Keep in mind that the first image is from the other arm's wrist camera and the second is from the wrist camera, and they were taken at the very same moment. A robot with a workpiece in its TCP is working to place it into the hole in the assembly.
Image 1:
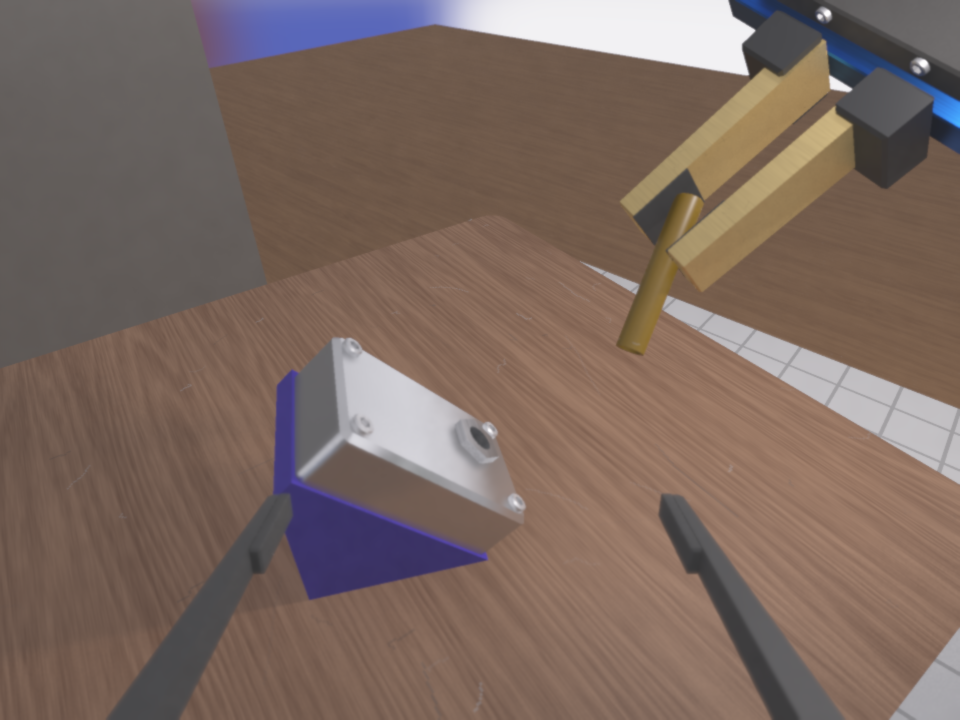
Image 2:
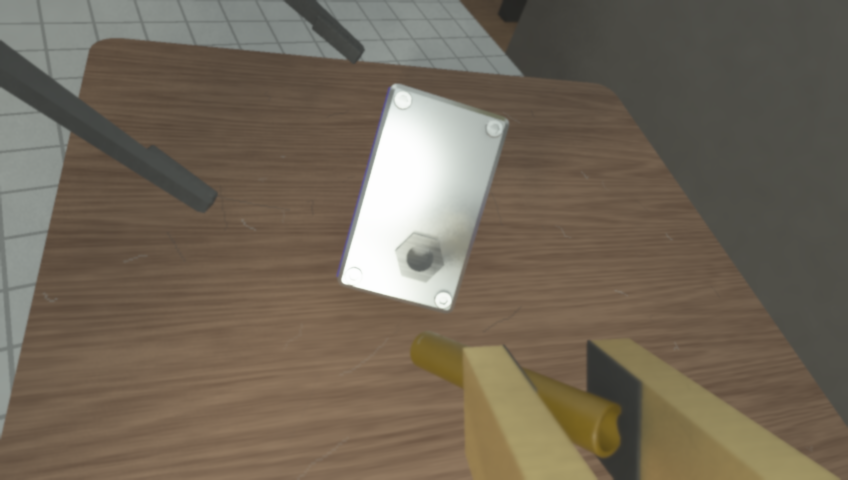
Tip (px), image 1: (629, 350)
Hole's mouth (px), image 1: (480, 438)
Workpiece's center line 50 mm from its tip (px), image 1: (684, 211)
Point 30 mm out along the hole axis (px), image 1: (544, 383)
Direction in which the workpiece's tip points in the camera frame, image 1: [-0.38, 0.92, -0.04]
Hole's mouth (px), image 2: (419, 258)
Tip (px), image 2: (425, 349)
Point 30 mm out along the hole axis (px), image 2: (427, 274)
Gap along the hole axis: 56.4 mm
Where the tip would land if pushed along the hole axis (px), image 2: (411, 297)
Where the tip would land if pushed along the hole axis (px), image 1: (506, 451)

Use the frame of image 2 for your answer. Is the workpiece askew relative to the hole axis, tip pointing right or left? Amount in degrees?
Left, 32 degrees

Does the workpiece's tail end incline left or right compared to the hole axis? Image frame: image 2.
Right

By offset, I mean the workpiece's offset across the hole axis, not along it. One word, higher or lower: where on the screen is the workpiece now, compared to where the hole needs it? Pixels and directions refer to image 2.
lower

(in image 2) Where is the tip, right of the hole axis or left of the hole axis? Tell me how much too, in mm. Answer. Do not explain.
Left, 3.0 mm

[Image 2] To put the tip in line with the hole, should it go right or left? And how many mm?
Right, 3.0 mm
